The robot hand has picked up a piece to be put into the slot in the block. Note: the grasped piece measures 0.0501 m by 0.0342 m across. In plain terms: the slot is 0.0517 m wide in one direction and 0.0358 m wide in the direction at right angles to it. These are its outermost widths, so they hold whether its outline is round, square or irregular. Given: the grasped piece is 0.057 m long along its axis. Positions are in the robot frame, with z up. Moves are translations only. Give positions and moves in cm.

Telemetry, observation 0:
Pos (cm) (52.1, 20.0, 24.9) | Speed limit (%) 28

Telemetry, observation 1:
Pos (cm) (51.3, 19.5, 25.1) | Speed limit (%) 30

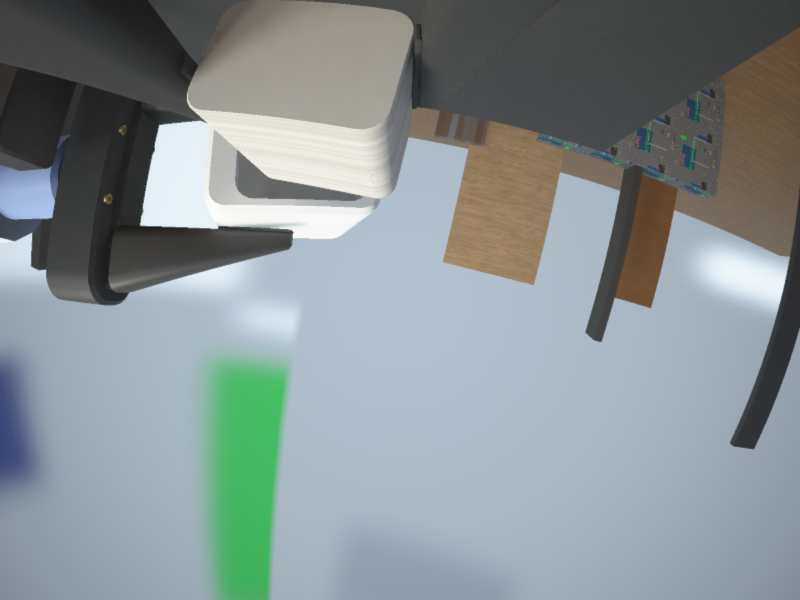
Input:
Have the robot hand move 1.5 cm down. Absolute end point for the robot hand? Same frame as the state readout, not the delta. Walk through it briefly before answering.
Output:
Now at (51.3, 19.5, 25.1)
Move by (0.0, 0.0, -1.5)
x: 51.3 + 0.0 = 51.3
y: 19.5 + 0.0 = 19.5
z: 25.1 - 1.5 = 23.6
So: (51.3, 19.5, 23.6)
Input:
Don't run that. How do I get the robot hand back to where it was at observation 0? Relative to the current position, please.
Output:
(0.8, 0.5, -0.2)
